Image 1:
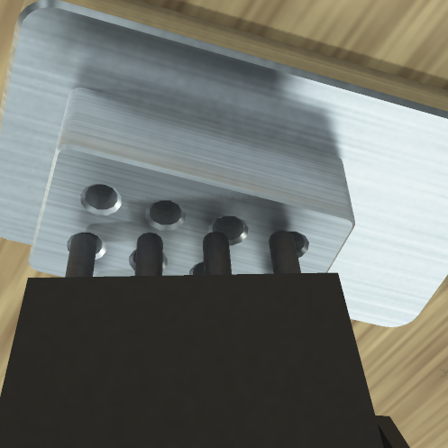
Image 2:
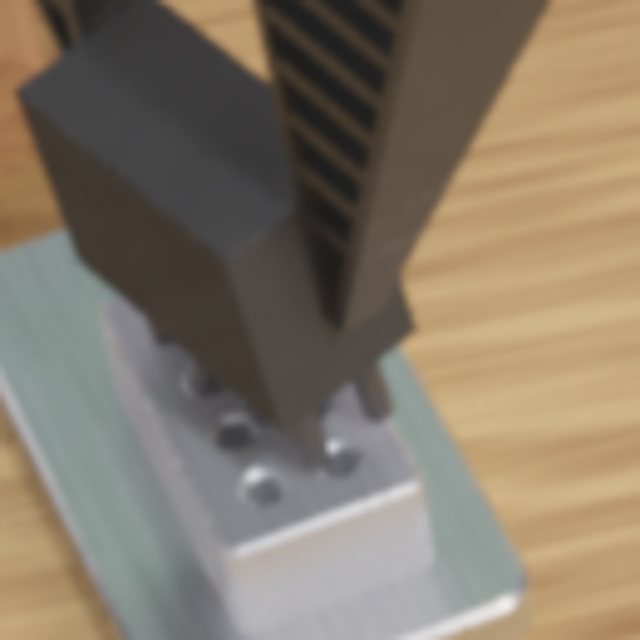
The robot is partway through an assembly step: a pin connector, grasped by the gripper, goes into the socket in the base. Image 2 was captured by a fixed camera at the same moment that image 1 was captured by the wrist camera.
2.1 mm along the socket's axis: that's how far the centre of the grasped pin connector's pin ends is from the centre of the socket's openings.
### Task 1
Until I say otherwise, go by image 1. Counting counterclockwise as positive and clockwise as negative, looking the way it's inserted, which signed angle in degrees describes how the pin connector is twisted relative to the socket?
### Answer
18°

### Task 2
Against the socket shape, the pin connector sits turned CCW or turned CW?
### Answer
CCW

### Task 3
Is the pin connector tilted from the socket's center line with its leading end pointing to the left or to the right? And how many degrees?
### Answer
2° left

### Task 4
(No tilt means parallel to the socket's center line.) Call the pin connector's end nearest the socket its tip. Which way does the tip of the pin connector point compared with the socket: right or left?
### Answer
Left

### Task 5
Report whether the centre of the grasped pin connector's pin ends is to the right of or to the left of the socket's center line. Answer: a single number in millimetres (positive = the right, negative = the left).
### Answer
0

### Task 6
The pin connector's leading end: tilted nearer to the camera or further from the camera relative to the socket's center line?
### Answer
Further

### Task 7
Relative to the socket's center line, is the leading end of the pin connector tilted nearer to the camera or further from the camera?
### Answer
Further

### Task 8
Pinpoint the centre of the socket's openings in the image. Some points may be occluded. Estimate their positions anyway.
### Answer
[187, 246]

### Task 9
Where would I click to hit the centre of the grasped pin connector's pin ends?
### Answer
[183, 268]

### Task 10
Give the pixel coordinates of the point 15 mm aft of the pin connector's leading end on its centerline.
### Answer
[184, 354]

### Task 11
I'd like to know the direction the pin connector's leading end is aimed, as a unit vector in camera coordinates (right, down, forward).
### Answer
[-0.01, -0.57, 0.82]

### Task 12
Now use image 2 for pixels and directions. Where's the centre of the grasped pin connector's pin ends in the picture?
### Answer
[272, 371]

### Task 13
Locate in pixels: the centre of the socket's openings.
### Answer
[257, 392]

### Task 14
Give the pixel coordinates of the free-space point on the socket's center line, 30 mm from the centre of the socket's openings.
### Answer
[218, 185]

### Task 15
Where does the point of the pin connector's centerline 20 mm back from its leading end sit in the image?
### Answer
[227, 241]

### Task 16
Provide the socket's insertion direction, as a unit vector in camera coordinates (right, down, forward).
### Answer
[0.04, 0.65, 0.76]

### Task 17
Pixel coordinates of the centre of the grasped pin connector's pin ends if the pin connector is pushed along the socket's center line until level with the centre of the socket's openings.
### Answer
[274, 385]

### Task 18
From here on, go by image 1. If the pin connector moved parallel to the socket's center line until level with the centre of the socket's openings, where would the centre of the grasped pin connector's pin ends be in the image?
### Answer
[183, 256]

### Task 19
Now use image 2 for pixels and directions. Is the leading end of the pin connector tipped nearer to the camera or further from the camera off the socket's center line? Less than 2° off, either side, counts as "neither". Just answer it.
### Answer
neither
